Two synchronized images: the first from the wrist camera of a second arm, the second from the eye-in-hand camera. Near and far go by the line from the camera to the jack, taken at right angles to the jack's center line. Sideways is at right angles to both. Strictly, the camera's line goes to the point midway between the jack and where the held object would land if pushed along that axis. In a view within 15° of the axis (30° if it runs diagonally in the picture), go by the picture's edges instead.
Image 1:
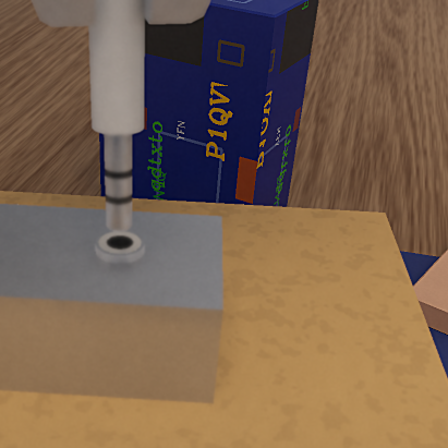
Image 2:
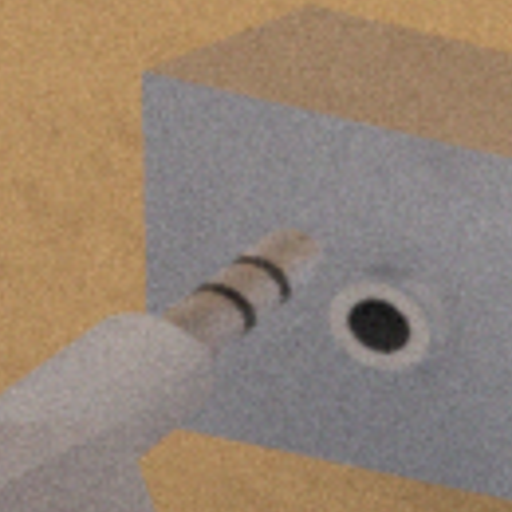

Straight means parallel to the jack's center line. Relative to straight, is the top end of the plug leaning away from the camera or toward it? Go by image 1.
It leans 6 degrees away from the camera.
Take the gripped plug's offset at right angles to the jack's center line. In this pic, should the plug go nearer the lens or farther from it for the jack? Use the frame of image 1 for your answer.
Farther
